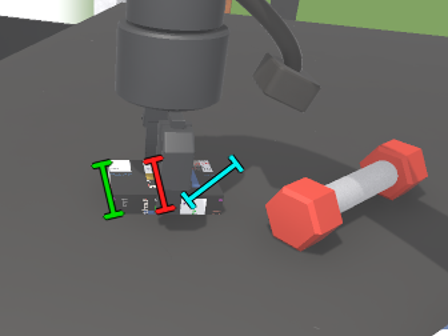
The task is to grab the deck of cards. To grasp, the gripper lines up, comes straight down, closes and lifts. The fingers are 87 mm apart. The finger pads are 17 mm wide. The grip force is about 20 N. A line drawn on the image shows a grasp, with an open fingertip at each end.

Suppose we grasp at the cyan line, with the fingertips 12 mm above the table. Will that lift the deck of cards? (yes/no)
no
